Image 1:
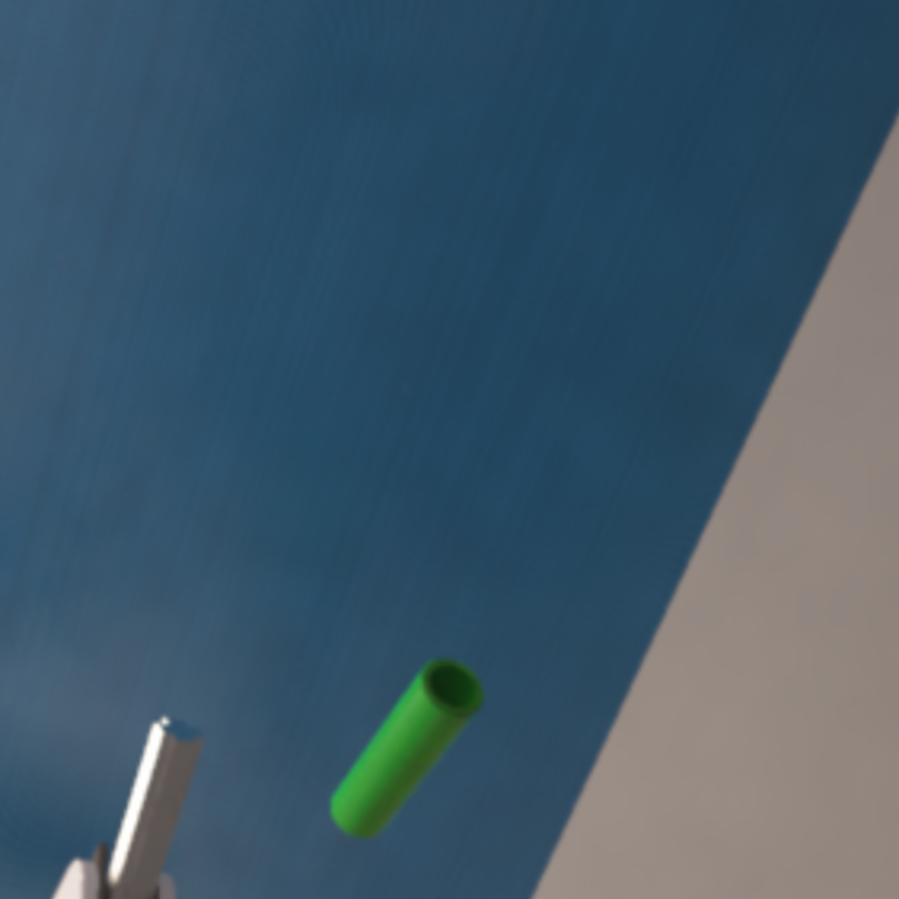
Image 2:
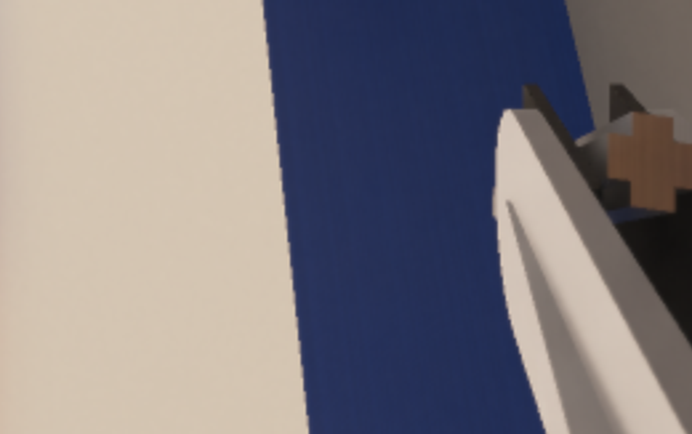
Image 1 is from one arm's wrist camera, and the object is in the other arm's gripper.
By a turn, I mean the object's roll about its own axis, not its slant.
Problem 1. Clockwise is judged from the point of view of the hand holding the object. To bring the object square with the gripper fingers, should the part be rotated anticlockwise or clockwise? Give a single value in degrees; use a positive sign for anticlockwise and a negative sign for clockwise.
8

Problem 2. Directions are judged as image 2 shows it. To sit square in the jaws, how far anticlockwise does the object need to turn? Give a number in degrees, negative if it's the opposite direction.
8

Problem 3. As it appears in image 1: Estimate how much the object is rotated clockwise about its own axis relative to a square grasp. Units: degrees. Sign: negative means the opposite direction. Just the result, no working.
-8

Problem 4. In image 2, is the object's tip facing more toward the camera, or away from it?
away
